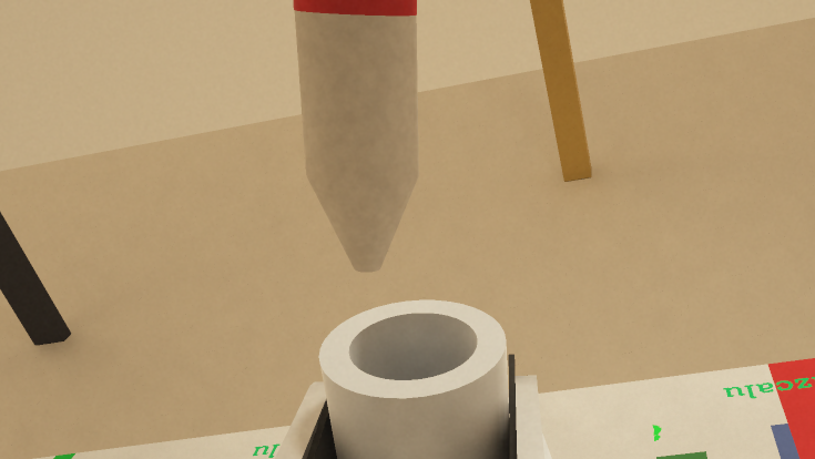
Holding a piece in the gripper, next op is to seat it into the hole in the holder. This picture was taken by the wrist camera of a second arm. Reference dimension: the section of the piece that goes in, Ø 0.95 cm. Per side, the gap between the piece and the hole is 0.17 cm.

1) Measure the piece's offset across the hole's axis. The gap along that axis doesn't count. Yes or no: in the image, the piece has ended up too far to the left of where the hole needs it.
Yes

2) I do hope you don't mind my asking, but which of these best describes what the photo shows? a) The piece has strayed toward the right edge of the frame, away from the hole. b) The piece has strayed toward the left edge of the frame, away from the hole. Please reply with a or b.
b

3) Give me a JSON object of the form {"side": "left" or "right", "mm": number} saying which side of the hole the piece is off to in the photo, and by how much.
{"side": "left", "mm": 3.5}

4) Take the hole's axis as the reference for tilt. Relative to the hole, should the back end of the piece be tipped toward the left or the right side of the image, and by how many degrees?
Toward the left side, 5 degrees

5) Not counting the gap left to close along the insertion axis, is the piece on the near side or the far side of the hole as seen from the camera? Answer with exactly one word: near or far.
near

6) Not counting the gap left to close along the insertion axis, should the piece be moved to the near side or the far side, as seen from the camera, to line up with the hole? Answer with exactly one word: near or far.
far

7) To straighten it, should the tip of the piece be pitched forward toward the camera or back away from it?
The tip should be pitched back away from the camera.

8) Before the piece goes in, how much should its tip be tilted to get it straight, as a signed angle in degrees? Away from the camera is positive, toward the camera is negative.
+7°

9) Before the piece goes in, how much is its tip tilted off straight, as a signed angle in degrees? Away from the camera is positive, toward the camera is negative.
-7°
